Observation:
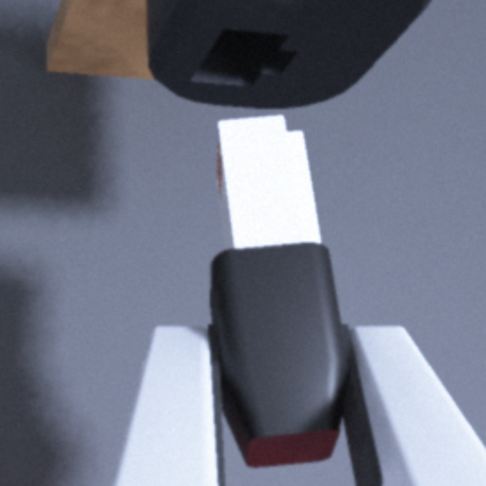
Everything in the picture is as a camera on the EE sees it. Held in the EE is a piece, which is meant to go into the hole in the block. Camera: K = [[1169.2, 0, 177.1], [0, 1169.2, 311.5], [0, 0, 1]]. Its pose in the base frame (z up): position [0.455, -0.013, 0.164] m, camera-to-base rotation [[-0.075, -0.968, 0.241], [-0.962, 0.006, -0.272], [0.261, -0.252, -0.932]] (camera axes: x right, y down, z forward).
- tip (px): (248, 147)
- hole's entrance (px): (238, 59)
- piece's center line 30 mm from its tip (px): (286, 414)
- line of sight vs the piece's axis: 59°
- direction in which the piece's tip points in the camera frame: [-0.10, -0.91, 0.40]
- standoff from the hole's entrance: 9.3 mm
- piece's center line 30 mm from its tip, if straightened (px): (264, 427)
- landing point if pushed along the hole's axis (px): (243, 66)
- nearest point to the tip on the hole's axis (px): (243, 140)
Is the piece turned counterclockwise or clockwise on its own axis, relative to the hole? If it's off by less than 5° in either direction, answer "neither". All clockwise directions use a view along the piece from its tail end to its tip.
counterclockwise
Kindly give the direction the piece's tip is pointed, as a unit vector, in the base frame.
[0.99, -0.02, -0.17]
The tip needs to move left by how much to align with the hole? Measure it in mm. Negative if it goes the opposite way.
+0.5
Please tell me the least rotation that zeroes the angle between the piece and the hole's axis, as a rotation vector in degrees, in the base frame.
[0, -10, -1]
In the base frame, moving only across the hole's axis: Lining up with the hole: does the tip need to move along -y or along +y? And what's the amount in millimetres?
+y, 1.1 mm
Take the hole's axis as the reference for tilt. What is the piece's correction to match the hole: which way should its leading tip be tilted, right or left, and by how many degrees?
Right, 4 degrees
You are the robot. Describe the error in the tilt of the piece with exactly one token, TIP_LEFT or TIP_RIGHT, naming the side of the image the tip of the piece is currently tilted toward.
TIP_LEFT
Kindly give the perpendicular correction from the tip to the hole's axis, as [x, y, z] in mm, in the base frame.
[0.0, 1.1, 1.6]
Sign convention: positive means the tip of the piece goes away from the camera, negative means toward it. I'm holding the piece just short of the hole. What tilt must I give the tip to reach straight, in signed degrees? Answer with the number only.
-9
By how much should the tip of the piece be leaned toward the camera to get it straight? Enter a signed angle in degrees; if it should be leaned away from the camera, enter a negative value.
9°
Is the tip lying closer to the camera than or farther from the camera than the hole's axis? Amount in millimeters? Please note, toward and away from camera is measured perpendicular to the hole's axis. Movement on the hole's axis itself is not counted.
farther, 1.9 mm
